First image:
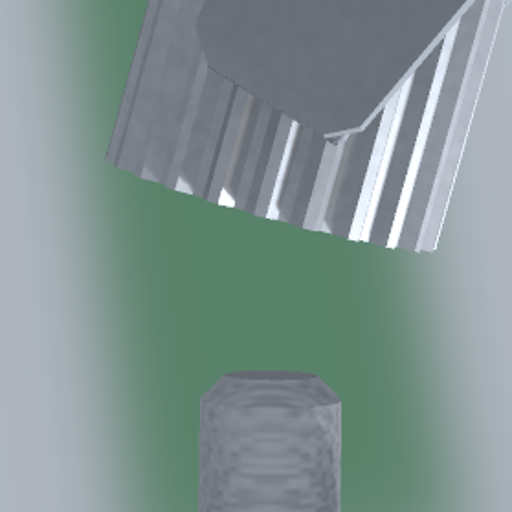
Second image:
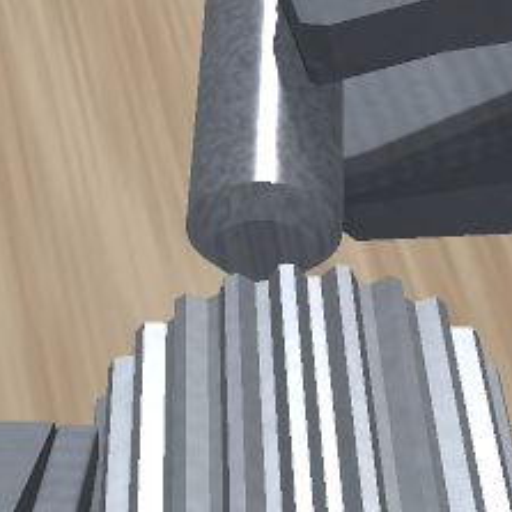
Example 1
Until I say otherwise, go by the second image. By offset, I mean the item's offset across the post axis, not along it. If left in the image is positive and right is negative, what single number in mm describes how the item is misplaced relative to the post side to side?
-2.3 mm

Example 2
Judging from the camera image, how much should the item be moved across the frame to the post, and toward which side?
2.3 mm toward the left

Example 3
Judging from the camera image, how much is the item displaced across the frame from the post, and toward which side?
2.3 mm toward the right

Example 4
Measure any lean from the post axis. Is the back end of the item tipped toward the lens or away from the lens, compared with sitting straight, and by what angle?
Toward the lens, 15°

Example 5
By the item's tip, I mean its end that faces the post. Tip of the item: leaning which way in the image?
Left

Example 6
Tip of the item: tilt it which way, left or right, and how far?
4° to the right

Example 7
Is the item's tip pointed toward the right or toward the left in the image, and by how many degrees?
Toward the left, 4°
